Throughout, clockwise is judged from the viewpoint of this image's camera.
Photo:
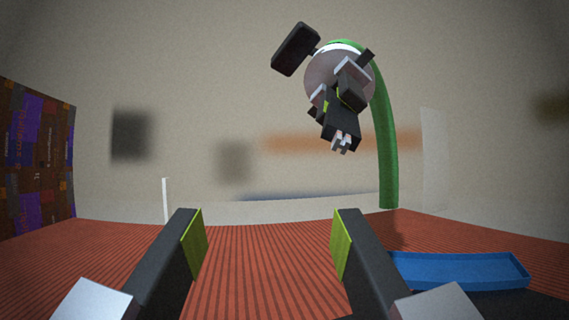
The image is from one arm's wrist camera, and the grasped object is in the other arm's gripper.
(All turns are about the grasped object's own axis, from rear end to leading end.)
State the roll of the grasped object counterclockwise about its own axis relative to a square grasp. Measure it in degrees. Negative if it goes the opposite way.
18.9
